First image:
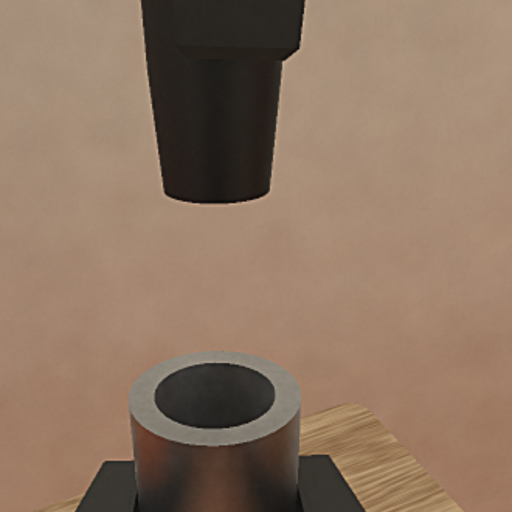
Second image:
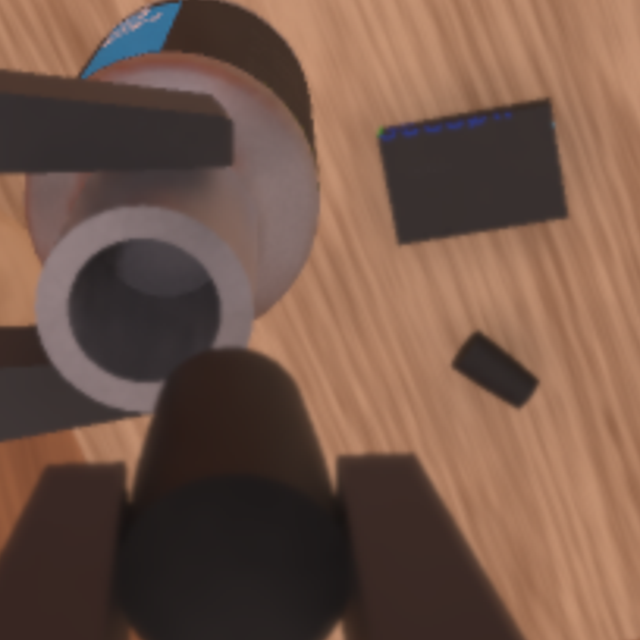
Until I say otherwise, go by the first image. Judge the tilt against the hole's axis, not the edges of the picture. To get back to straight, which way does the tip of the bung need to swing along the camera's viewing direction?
Away from the camera
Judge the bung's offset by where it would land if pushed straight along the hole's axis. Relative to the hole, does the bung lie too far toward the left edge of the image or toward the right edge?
It lies too far toward the right edge.
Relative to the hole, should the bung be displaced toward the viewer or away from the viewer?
Toward the viewer
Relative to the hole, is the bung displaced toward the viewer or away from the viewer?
Away from the viewer
